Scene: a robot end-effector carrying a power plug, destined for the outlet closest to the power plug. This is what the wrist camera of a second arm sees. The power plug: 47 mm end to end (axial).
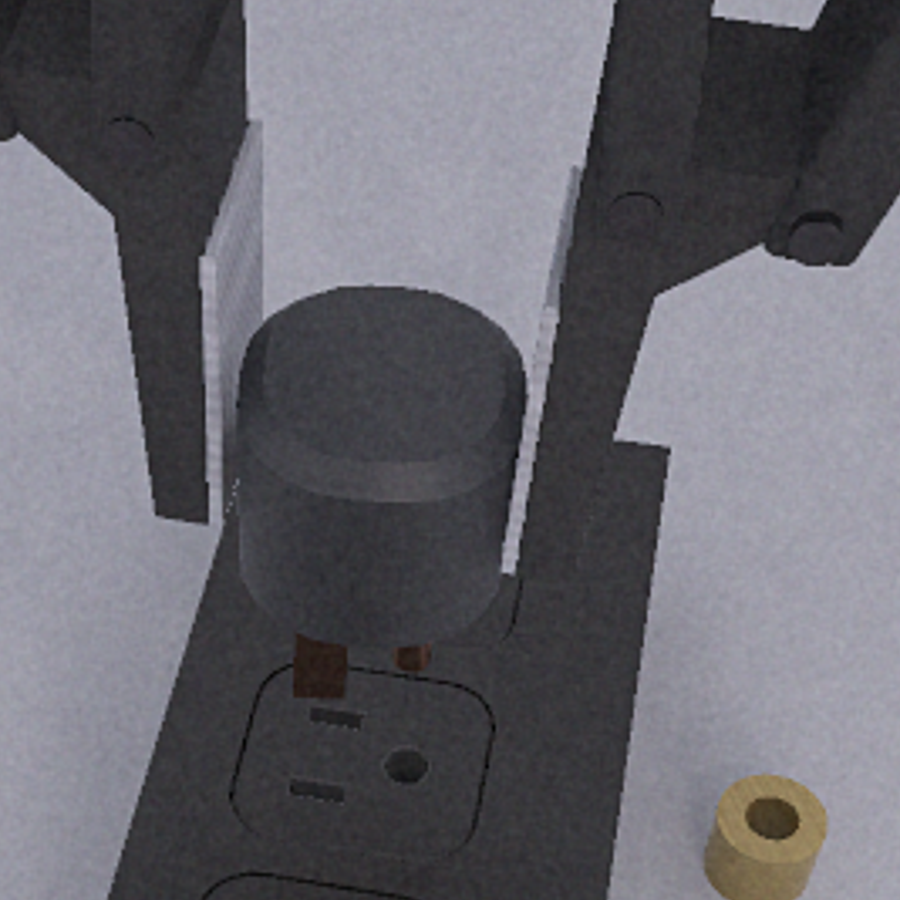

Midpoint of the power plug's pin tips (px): (363, 657)
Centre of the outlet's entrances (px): (363, 757)
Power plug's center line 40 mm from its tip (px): (380, 419)
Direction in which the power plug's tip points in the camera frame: [-0.01, 0.52, 0.86]
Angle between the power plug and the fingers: 0°
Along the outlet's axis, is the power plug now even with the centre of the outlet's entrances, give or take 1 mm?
No
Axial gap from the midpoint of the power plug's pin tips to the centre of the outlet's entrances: 2.5 cm
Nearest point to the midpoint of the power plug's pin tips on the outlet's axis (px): (368, 637)
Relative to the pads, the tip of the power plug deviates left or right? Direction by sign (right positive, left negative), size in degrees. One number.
0
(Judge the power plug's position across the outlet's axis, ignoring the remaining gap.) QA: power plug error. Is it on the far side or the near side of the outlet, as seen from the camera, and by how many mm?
Near side, 3 mm
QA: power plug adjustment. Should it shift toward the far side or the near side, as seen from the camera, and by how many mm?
Far side, 3 mm
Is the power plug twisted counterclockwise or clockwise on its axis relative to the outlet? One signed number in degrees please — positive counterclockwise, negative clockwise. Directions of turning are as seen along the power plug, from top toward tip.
8
